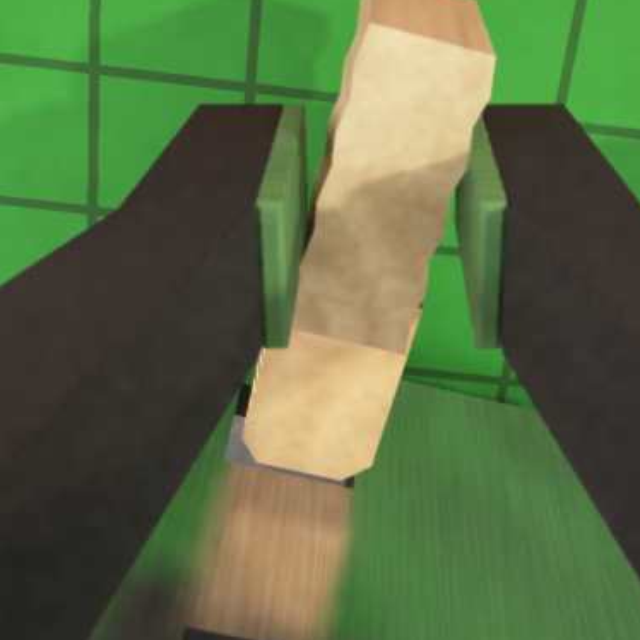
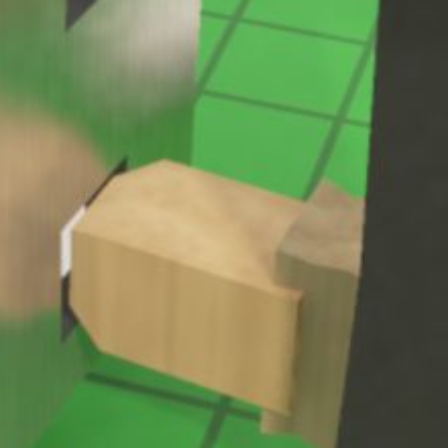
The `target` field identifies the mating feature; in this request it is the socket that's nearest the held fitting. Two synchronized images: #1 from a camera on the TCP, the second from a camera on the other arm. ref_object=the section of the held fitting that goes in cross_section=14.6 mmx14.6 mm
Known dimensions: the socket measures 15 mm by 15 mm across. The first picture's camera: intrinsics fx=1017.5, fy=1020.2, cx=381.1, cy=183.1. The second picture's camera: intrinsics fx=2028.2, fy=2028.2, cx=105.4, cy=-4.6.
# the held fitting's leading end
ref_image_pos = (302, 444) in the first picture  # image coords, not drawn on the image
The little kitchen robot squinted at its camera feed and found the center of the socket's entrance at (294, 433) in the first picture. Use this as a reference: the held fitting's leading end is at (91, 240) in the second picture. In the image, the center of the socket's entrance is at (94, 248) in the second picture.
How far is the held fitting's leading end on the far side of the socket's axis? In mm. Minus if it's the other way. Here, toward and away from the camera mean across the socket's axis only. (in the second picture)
-2.0

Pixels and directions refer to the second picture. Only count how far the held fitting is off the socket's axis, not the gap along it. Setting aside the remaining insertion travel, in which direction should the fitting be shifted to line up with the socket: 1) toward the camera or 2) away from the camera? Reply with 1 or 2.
2

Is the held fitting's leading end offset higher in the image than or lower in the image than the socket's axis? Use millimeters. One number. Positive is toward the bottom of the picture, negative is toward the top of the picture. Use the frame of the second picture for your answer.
-0.7

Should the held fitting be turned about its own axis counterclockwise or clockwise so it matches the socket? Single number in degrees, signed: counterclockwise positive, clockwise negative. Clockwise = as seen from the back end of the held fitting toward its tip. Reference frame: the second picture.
0
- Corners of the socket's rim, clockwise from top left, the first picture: (241, 383), (357, 409), (353, 488), (223, 460)
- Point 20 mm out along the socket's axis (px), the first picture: (335, 291)
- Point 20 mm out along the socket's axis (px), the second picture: (271, 307)
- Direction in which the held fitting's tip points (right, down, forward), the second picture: [-0.90, -0.25, 0.37]
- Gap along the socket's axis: 0.2 mm
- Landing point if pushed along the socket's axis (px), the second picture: (90, 240)
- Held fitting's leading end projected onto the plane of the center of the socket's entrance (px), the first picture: (301, 445)
